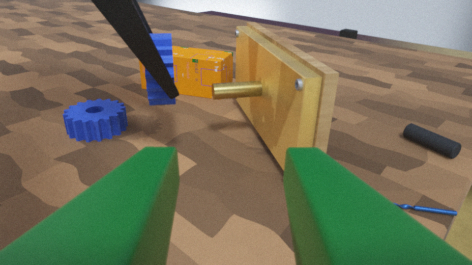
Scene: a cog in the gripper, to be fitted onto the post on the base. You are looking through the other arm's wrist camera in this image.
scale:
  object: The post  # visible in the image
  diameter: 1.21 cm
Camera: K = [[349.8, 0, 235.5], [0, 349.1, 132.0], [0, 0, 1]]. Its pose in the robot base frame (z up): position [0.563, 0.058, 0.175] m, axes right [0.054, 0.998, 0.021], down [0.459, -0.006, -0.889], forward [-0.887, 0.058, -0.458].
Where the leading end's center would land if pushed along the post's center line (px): (213, 67)
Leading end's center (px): (173, 69)

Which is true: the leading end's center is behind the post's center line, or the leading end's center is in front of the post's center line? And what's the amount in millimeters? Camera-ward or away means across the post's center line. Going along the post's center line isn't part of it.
Can't tell exactly from this view: probably between 13 mm in front and 5 mm behind. I'd look again from closer, or from another side.
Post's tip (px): (213, 91)

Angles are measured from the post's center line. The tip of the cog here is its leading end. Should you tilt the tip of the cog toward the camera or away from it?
away
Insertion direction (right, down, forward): [0.97, -0.09, 0.23]

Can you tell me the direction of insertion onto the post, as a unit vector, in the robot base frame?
[-0.19, 0.98, 0.00]
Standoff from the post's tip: 28 mm

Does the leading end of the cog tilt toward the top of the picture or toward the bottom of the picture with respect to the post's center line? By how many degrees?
Down, 1°

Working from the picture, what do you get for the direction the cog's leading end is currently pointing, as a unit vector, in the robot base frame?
[-0.12, 0.99, 0.00]
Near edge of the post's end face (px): (214, 91)
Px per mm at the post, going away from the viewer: 0.2
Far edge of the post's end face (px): (211, 91)
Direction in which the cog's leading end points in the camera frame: [0.98, -0.06, 0.16]

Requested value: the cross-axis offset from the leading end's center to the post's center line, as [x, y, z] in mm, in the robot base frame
[-1.7, -0.3, -19.1]
